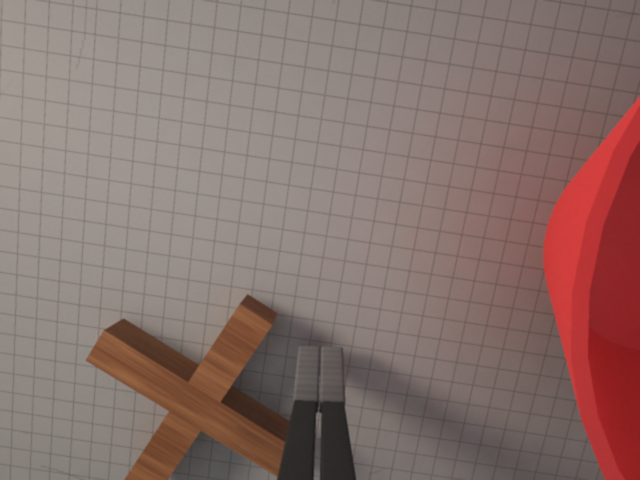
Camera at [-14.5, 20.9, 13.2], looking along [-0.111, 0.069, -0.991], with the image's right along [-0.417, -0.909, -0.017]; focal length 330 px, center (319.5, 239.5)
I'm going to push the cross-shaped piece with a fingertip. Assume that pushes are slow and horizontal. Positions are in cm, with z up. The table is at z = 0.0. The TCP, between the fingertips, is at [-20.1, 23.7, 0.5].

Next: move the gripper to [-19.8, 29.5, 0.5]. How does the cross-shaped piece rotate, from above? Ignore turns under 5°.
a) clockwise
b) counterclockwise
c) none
c

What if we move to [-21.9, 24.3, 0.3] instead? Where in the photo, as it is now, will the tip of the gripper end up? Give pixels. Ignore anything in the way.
[325, 393]

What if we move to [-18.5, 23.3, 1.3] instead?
[312, 322]

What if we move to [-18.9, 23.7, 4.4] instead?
[300, 379]

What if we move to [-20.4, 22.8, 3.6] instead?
[348, 397]

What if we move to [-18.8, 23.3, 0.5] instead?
[315, 320]

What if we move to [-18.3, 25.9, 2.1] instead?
[242, 354]
